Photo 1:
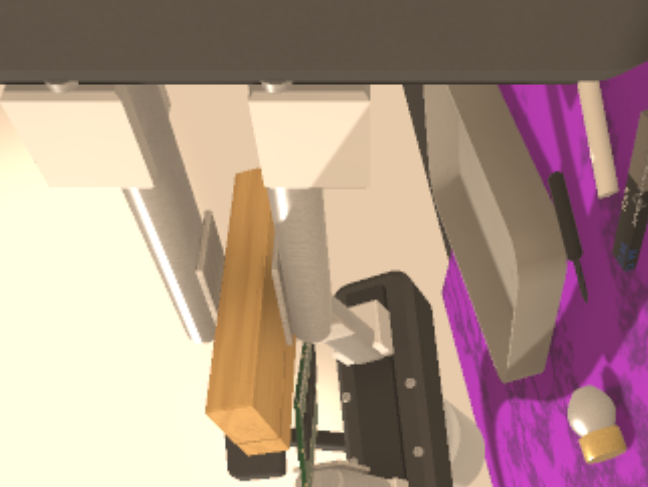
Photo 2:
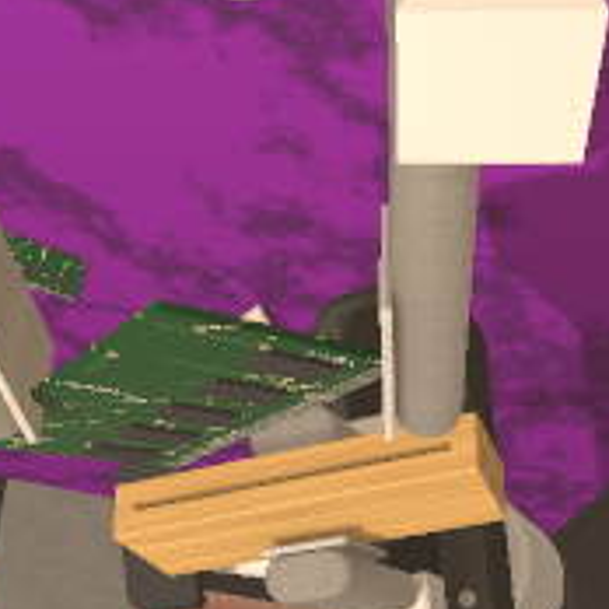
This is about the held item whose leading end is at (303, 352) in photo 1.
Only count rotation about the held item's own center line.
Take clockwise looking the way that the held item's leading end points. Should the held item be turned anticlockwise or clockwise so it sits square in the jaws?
clockwise
